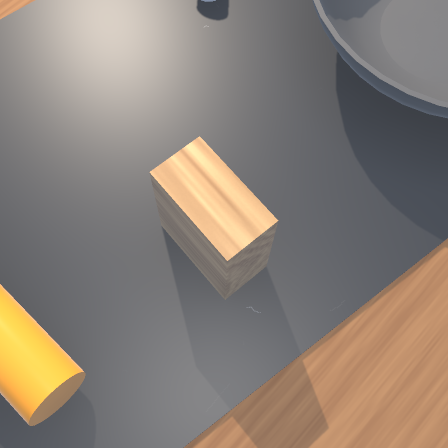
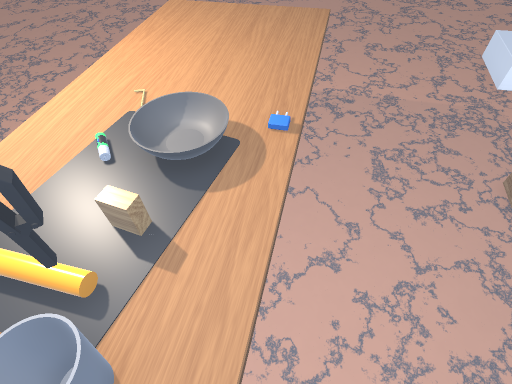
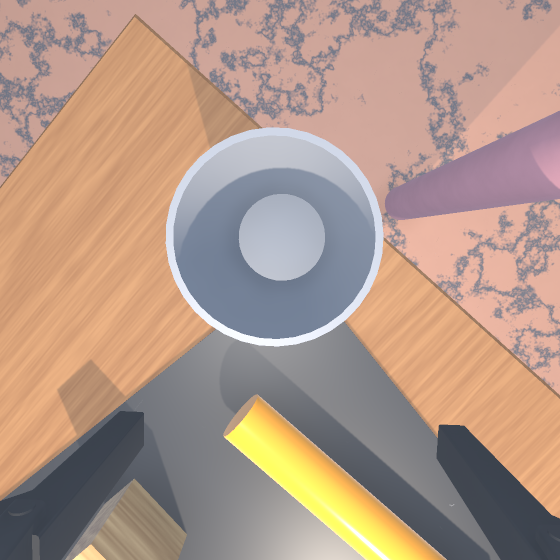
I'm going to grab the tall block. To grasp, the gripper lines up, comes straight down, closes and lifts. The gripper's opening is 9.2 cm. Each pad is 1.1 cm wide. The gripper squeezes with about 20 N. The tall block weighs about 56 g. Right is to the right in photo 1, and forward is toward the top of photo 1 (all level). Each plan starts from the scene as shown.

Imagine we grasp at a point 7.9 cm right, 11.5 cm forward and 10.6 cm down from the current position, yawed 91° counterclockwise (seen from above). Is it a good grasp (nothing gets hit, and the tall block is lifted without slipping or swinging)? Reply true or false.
false

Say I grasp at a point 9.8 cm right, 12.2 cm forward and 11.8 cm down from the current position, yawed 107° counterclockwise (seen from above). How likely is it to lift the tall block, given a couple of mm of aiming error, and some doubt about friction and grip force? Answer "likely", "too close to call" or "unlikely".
too close to call

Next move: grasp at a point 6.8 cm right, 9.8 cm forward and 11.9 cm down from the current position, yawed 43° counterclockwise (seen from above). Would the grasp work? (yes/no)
no

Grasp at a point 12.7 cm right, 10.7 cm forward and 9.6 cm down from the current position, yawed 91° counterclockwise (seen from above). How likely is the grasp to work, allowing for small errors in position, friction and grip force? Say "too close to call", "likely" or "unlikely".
unlikely

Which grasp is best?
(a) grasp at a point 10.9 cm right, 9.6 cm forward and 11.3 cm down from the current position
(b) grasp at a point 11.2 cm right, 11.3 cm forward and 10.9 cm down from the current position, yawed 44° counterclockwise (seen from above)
(b)

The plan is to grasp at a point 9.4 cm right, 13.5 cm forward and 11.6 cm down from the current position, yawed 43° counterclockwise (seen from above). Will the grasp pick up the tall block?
Yes

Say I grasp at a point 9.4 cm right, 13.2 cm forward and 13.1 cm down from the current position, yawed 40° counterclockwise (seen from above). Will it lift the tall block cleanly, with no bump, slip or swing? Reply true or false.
true

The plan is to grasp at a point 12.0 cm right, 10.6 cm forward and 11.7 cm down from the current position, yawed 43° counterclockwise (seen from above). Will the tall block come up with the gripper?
Yes

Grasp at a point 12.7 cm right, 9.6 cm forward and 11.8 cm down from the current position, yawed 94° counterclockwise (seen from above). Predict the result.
A finger catches its edge, and pushes it aside.

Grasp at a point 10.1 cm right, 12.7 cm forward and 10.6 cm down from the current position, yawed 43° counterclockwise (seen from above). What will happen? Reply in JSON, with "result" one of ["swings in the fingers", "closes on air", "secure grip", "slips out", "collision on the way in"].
{"result": "secure grip"}

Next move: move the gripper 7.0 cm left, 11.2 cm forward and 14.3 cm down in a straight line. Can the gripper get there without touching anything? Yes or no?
No

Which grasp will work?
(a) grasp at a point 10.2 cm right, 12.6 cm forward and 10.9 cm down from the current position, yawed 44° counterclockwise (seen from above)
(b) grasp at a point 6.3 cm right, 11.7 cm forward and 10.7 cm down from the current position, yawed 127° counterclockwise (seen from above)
(a)

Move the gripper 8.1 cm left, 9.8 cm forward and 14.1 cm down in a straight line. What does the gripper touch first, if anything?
The plastic rod
